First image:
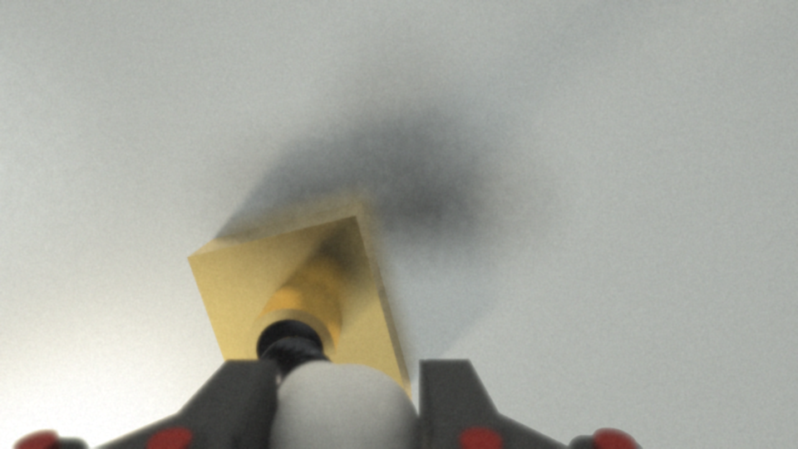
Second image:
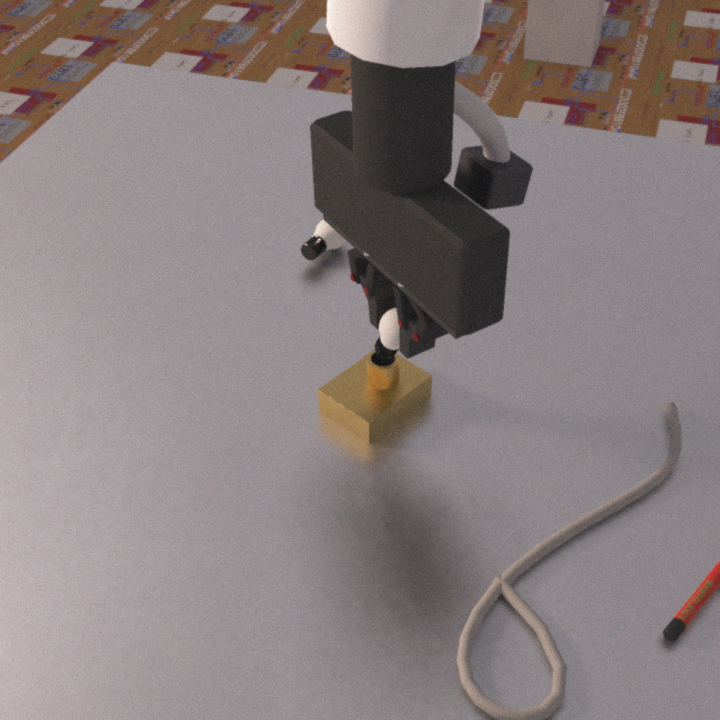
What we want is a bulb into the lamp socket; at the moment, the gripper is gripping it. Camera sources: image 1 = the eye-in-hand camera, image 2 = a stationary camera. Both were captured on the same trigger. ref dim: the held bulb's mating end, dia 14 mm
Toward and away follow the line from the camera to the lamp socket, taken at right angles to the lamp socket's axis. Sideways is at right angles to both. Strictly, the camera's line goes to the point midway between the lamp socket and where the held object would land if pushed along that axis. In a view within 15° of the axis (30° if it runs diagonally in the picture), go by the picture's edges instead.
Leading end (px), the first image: (289, 367)
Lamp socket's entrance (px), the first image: (289, 350)
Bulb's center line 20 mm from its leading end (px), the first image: (325, 414)
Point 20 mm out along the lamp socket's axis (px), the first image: (268, 400)
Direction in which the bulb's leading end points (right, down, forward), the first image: [-0.49, -0.16, 0.86]
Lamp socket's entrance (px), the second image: (383, 358)
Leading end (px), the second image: (385, 348)
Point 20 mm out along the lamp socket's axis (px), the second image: (382, 332)
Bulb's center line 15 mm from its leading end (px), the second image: (392, 338)
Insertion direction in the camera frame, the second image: [0.02, 0.75, 0.66]
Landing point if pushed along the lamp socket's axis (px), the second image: (385, 359)
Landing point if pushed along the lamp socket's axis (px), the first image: (297, 348)
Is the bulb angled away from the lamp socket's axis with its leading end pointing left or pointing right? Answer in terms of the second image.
Left
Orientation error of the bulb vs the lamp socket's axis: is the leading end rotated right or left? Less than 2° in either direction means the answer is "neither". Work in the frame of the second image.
Left
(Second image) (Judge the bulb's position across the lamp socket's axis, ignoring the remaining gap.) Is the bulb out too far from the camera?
No
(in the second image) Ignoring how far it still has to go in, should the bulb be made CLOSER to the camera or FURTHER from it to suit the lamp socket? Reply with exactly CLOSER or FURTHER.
FURTHER
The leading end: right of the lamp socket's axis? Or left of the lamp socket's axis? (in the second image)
Right
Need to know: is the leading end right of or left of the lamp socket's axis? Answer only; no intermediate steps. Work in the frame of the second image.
Right
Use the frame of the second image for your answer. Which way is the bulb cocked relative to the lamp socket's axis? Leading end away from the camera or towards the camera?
Away
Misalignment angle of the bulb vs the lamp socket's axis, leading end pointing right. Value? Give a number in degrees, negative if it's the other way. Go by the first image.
-25.7
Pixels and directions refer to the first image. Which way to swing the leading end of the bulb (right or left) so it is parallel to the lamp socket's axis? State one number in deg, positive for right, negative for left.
25.7
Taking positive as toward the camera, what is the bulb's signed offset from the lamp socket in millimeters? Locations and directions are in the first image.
+1.1 mm
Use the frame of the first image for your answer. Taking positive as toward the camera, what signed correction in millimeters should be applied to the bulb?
-1.1 mm
